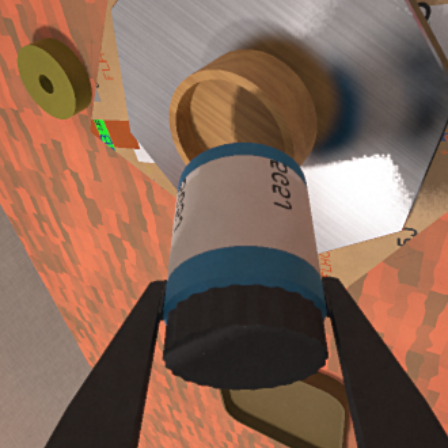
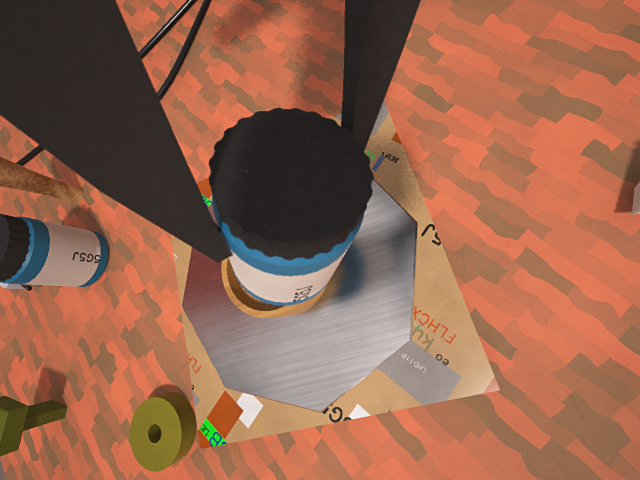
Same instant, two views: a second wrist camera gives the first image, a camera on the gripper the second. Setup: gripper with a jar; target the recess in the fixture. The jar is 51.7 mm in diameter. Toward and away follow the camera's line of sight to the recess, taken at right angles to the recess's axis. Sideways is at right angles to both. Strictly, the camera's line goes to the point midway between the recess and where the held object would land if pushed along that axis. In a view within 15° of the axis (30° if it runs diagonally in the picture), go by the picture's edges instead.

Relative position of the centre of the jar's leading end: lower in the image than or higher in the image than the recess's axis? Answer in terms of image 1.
Lower
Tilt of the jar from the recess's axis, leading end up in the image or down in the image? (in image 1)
Up
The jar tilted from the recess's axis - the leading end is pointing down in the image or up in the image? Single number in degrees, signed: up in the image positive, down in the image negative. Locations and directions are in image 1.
+28
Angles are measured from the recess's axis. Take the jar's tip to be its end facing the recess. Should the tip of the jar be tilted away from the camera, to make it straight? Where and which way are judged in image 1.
No
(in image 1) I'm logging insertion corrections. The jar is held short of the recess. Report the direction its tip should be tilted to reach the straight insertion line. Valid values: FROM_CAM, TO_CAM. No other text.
TO_CAM
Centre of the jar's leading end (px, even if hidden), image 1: (242, 189)
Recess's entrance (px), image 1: (227, 142)
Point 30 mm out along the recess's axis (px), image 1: (187, 178)
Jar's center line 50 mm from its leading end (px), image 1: (244, 296)
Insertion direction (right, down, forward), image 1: [0.48, -0.59, 0.65]
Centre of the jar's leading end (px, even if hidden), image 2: (284, 255)
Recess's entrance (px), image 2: (266, 263)
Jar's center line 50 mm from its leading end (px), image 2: (289, 206)
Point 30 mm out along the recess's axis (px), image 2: (234, 255)
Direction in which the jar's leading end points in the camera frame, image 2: [-0.14, 0.40, 0.90]
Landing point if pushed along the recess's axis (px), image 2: (295, 259)
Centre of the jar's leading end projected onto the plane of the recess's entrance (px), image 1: (257, 172)
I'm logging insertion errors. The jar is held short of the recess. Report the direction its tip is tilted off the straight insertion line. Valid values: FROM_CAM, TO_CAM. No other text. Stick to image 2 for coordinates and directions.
FROM_CAM
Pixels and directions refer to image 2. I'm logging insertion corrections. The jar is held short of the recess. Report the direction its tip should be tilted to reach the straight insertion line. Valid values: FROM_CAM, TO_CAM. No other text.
TO_CAM
